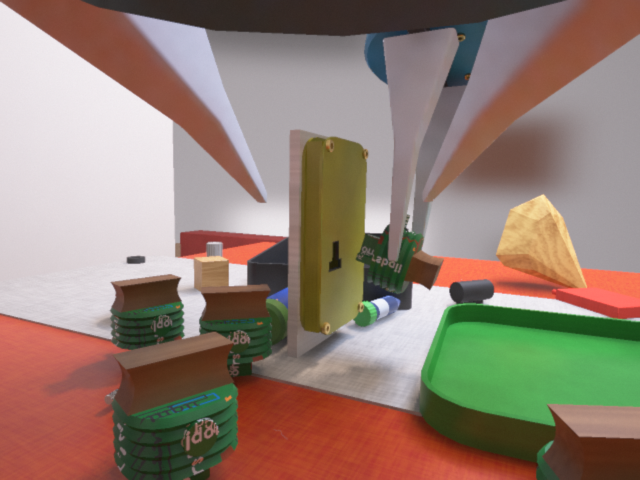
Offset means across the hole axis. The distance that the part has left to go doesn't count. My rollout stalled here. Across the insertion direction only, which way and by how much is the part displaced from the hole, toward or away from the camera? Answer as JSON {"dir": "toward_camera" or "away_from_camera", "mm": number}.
{"dir": "away_from_camera", "mm": 4}
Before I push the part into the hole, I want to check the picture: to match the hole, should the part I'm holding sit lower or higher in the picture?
lower
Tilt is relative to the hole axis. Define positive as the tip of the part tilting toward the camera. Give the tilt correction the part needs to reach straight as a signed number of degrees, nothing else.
-8.9
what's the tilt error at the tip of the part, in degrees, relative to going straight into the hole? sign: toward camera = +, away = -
+8.9°
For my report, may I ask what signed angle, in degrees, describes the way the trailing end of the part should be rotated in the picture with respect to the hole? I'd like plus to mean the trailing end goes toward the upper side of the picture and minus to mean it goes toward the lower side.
+14.7°
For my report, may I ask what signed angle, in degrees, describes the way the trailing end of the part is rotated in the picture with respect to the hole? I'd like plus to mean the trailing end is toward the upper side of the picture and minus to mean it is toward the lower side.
-14.7°
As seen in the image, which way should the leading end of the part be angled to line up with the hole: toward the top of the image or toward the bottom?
bottom
